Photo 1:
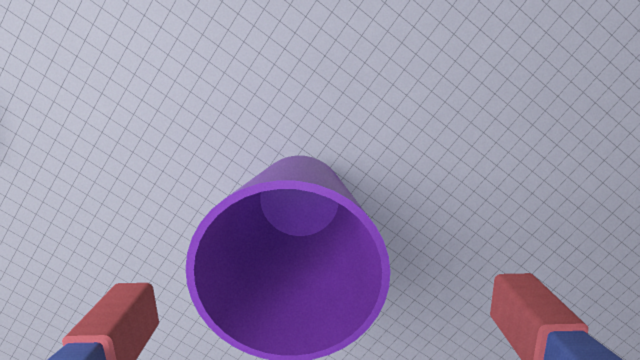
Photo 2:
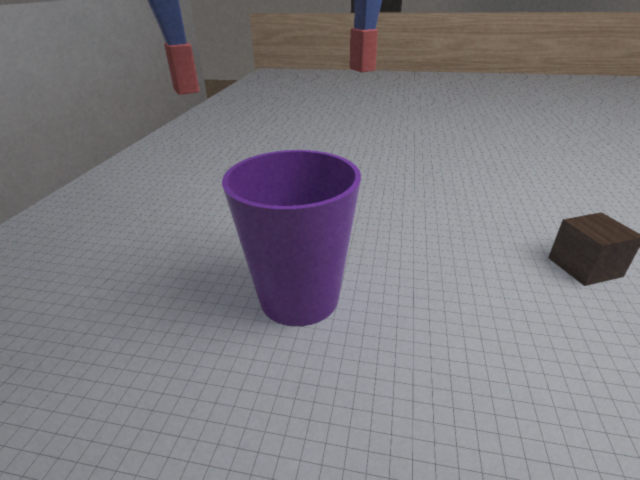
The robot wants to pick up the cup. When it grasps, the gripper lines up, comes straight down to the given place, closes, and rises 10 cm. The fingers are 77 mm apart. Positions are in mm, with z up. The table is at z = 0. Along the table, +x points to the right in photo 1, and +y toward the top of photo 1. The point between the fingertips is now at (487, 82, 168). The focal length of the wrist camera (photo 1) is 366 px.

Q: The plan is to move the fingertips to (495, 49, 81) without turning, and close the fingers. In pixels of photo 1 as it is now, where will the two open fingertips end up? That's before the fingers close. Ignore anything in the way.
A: (258, 255) and (417, 251)

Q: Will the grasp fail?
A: No

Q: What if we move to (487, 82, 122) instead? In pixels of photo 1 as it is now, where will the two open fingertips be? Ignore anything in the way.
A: (212, 224) and (431, 218)

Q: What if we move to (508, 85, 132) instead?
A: (268, 228) and (505, 222)

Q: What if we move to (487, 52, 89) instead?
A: (237, 257) and (404, 253)

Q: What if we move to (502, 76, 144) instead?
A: (245, 274) and (502, 268)

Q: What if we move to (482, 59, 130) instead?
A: (197, 294) and (417, 289)
